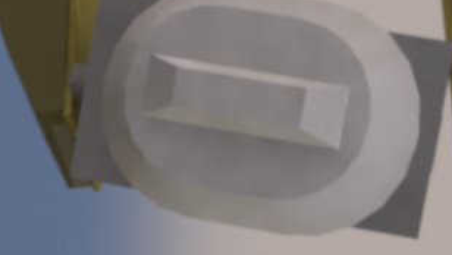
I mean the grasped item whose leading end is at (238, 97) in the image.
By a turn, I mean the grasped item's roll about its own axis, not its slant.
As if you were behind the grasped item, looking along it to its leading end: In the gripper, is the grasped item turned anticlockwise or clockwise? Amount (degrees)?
anticlockwise, 16°

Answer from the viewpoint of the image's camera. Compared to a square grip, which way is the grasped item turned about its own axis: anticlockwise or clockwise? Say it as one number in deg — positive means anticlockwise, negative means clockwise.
-16

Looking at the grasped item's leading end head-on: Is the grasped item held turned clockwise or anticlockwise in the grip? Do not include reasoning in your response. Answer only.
clockwise
